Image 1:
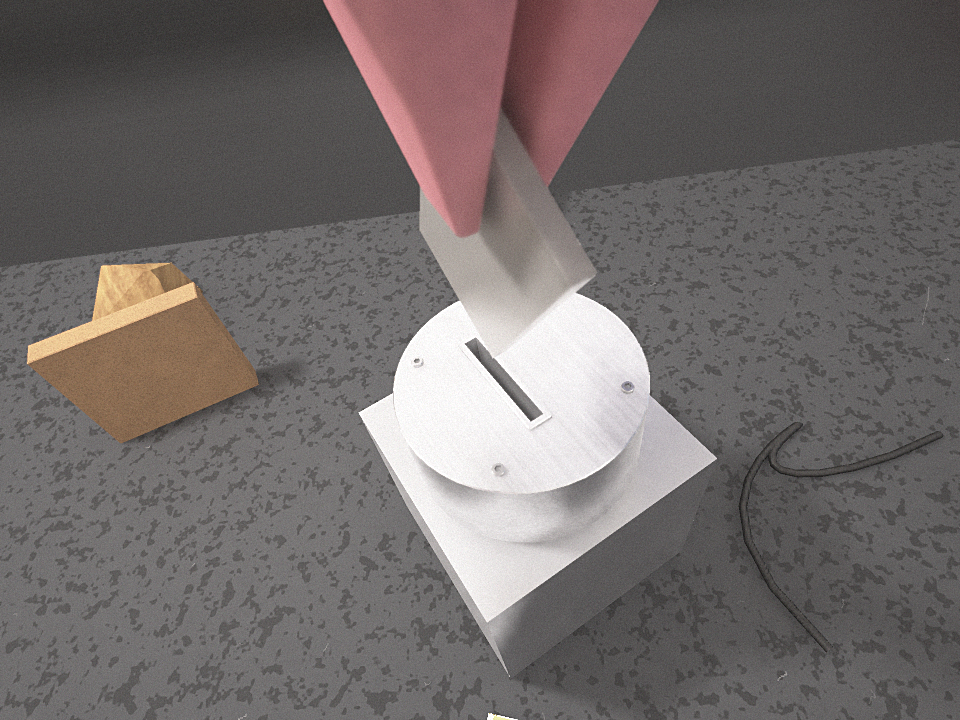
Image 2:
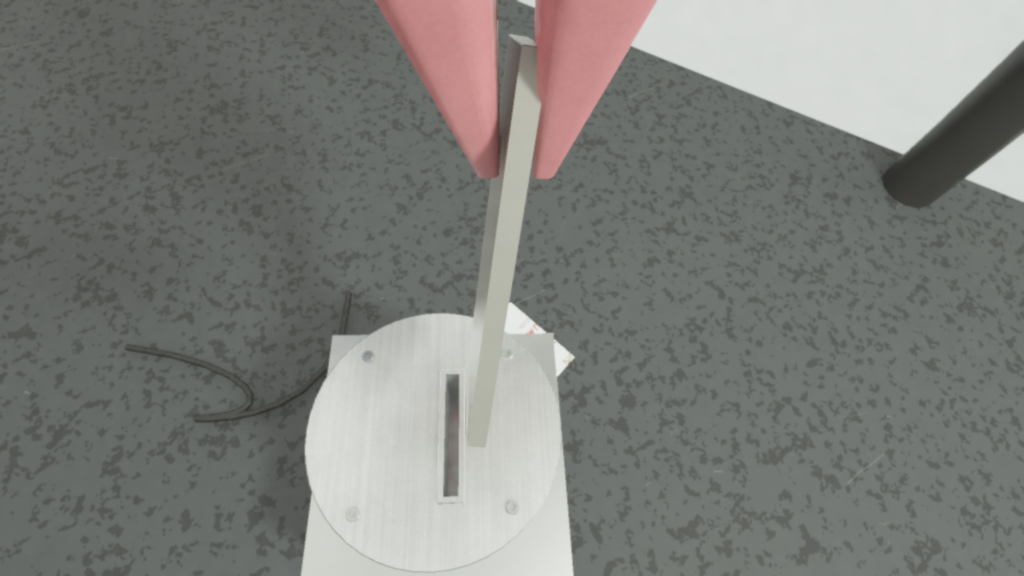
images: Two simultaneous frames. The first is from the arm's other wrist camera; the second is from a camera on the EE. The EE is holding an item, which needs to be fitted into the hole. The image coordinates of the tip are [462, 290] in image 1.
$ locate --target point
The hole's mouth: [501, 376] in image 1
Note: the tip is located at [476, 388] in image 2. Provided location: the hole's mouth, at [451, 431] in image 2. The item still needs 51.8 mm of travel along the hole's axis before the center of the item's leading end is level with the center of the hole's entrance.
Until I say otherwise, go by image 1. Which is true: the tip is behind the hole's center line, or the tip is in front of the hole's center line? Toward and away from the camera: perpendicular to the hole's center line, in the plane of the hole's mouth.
In front
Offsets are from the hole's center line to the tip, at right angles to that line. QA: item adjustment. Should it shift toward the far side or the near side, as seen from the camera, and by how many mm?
Far side, 5.2 mm
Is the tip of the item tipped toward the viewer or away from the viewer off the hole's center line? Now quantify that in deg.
Away, 34 deg
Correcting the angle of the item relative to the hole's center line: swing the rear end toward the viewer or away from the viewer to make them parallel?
Away
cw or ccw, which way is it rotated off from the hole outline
cw
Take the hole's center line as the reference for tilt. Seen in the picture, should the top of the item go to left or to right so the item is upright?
left
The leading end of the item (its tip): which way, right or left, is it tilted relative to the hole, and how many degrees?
Left, 8°
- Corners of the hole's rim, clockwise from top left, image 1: [464, 343], [476, 337], [543, 413], [530, 421]
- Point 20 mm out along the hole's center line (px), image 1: [496, 341]
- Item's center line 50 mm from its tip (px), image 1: [480, 236]
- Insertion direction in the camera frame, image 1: [0.12, 0.62, 0.78]
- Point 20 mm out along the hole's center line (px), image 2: [449, 420]
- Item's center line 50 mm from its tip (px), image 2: [499, 223]
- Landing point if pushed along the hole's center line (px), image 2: [476, 426]
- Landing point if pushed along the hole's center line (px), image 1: [483, 391]
